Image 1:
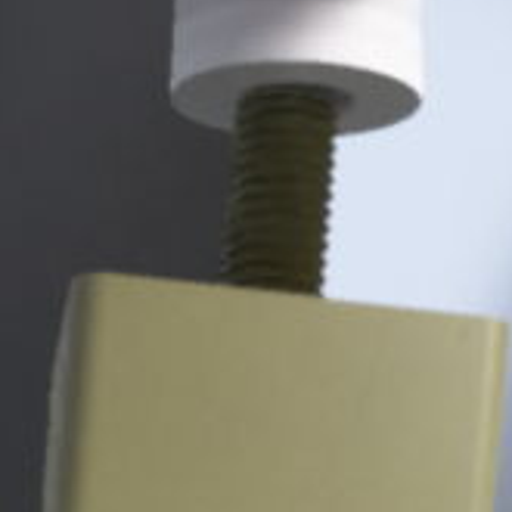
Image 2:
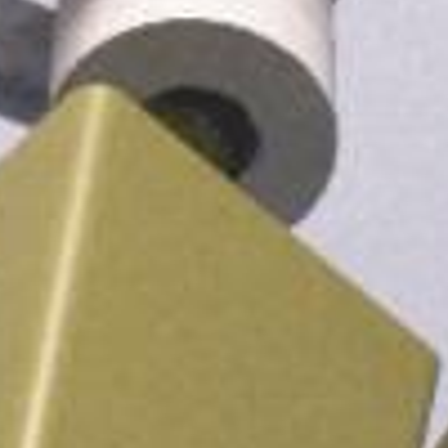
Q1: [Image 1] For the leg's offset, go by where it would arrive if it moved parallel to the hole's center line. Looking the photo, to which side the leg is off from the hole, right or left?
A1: Left

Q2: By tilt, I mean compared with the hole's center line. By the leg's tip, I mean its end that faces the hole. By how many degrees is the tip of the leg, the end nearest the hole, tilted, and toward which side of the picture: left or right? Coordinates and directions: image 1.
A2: 3.2° to the right

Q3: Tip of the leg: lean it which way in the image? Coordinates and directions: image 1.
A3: Left

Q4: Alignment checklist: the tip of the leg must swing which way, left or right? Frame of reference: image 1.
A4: left

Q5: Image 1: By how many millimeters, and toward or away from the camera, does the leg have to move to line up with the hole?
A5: 1.3 mm away from the camera.

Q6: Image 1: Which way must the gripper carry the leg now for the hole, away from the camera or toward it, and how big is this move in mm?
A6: Away from the camera, 1.3 mm.

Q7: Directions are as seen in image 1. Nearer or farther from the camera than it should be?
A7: nearer

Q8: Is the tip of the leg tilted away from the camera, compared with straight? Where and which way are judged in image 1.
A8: Yes

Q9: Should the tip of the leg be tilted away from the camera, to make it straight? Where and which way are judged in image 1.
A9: No

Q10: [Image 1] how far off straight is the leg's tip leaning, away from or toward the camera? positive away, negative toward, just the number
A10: +5.6°
